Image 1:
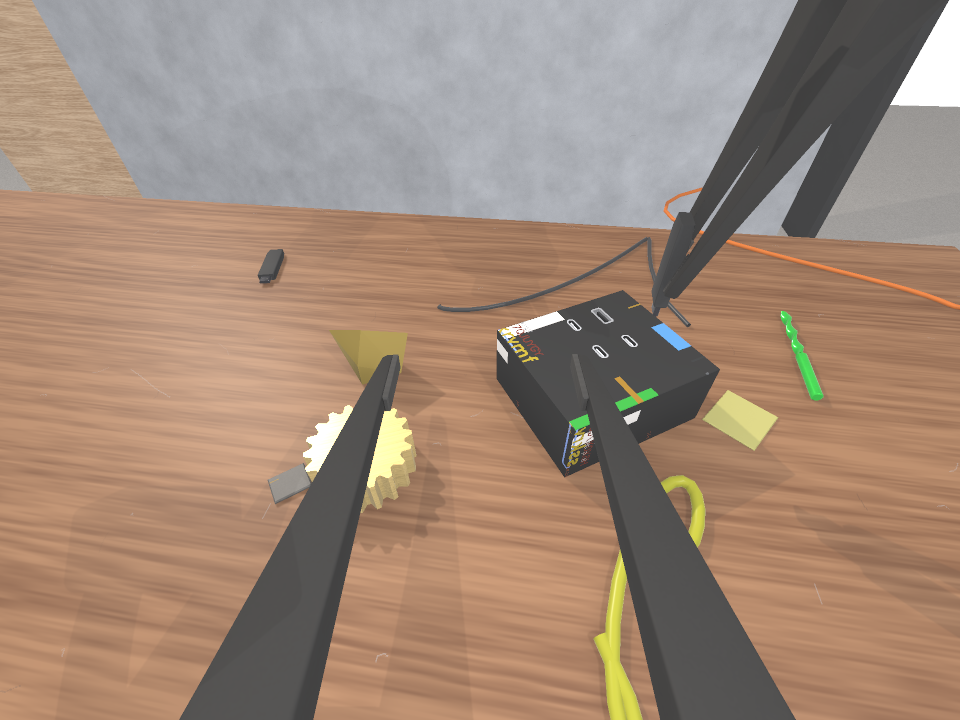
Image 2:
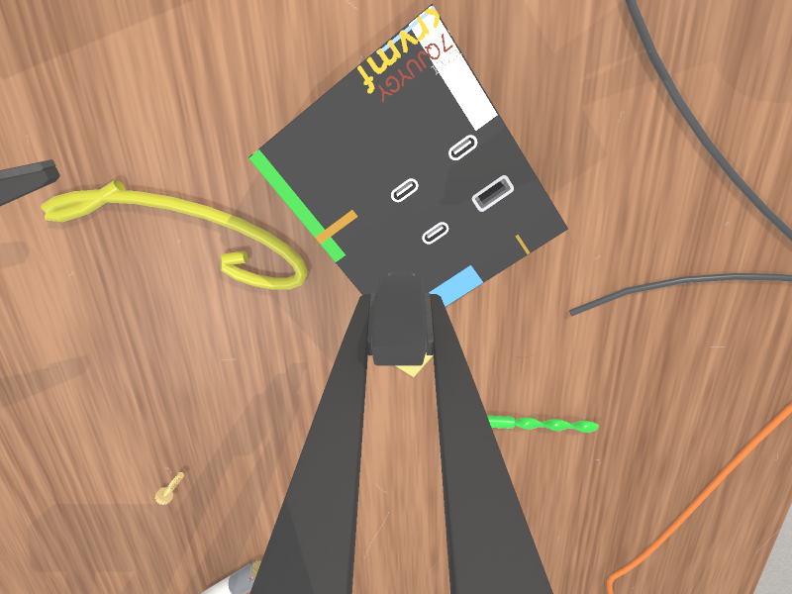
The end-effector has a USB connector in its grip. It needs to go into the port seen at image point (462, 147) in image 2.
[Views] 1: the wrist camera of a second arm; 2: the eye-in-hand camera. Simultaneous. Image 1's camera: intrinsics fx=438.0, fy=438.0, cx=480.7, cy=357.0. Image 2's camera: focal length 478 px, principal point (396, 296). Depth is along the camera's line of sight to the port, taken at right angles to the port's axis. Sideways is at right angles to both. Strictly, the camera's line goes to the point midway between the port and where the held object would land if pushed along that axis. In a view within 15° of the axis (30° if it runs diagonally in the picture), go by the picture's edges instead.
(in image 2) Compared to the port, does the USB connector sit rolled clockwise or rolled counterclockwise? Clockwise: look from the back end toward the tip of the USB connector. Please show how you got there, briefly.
Across its tip, its midline runs from (388, 275) to (414, 275)
Matched to the port, that would run from (391, 282) to (412, 268)
So it's rolled about 36° clockwise
So: clockwise
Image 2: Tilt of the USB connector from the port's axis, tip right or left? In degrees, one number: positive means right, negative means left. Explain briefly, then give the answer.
Tip at (401, 275)
30 mm back along its center line: (399, 319)
If it were straight, that would be at (401, 318)
The difference has a component of 1.5 px left
At about 3.87 px/mm, that's 1.5 / 3.87 = 0.4 mm
Its back end leans asin(0.4 / 30) = 1° that way, so its tip points right
So: 1
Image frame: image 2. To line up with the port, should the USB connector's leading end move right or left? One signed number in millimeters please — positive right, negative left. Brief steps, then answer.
Tip at (401, 275), port at (462, 147)
Gap along the axis ≈ 30.3 mm
Pushed straight in, it lands at (401, 244)
Its miss has a component of 58.1 px left
Scale that way ≈ 2.8 px/mm
Offset = 58.1 / 2.8 = 20.8 mm
So: 20.8
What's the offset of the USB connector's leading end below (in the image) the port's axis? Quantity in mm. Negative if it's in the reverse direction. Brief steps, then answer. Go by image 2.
Tip at (401, 275), port at (462, 147)
Gap along the axis ≈ 30.3 mm
Pushed straight in, it lands at (401, 244)
Its miss has a component of 96.9 px down in the image
Scale that way ≈ 2.78 px/mm
Offset = 96.9 / 2.78 = 34.9 mm
So: 34.9
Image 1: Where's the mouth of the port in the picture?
(574, 325)
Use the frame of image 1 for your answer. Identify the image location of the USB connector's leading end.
(654, 311)
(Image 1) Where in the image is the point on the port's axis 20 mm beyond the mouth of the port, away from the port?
(579, 296)
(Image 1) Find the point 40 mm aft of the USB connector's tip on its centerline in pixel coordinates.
(681, 235)
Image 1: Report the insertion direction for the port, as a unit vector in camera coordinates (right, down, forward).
[0.01, 0.72, 0.69]
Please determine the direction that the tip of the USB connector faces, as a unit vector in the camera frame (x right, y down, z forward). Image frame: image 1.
[0.01, 0.71, 0.70]
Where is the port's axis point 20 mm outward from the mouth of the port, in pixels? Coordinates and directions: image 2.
(470, 156)
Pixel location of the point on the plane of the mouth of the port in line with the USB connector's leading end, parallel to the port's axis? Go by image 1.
(639, 357)
